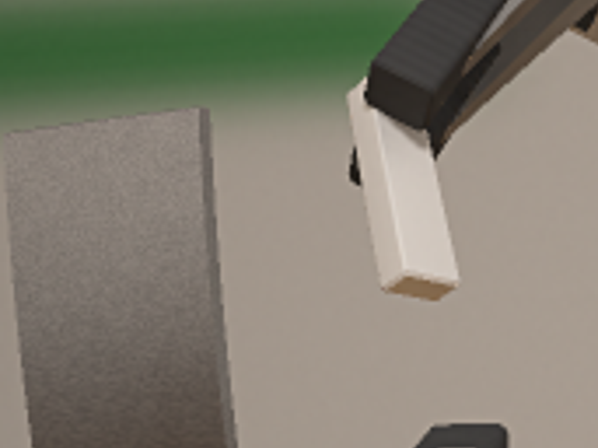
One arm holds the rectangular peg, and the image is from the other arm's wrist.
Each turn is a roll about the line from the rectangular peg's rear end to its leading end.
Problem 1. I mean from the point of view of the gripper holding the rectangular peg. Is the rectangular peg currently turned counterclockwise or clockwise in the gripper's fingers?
Counterclockwise
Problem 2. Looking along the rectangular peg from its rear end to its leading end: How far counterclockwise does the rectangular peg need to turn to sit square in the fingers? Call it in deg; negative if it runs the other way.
-30.0
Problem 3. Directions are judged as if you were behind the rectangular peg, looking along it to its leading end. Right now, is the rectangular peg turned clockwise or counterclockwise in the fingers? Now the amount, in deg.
Counterclockwise, 30.0°
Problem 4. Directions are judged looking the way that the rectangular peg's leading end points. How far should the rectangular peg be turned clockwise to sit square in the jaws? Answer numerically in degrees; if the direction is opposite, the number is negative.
30.0
